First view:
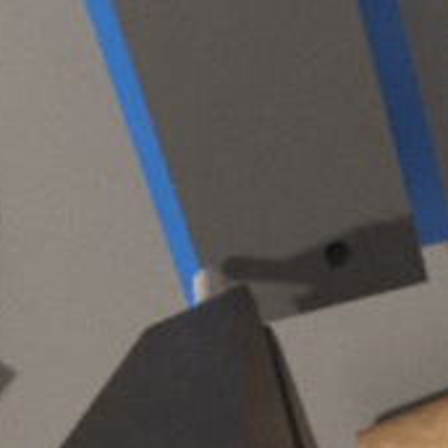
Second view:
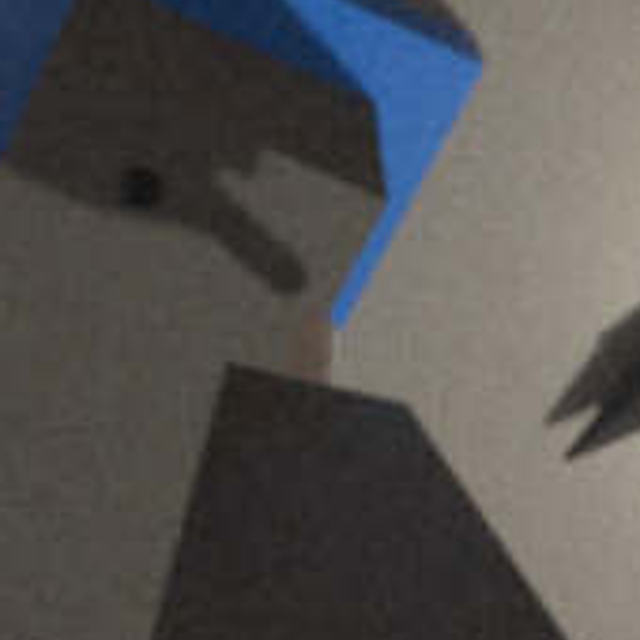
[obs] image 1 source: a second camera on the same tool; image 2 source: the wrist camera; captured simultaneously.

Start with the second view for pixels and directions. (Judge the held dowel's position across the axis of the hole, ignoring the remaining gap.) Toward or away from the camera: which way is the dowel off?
Away from the camera
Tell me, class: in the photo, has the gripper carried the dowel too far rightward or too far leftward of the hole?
It has carried it too far rightward.
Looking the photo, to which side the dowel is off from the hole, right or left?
Right
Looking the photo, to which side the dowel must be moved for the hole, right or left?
Left
